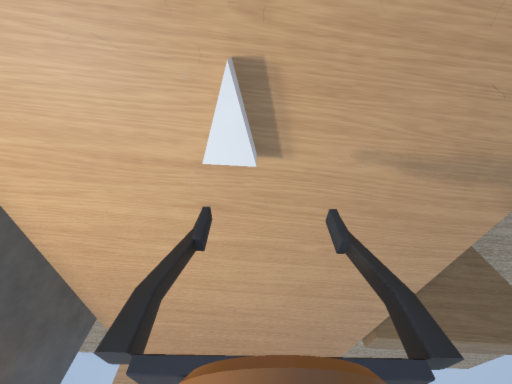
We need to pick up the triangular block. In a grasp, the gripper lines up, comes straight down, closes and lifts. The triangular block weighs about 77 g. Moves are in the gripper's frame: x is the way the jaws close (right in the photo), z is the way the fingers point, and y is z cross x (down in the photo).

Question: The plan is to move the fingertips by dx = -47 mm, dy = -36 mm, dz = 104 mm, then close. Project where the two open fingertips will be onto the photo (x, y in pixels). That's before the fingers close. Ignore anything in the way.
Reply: (177, 110) and (258, 112)

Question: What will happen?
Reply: It's held firmly, and lifts cleanly.
